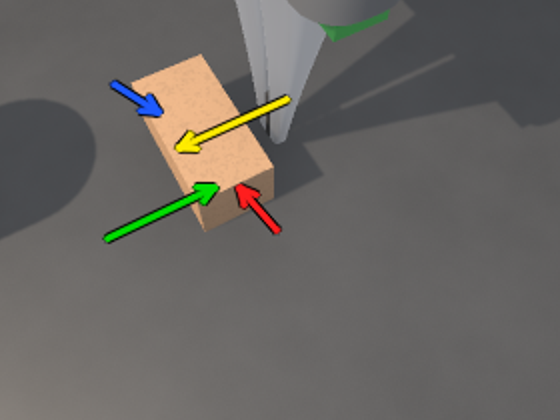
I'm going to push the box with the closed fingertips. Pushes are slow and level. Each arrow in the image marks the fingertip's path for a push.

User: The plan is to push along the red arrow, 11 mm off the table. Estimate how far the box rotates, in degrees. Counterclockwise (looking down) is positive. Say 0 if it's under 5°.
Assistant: 0
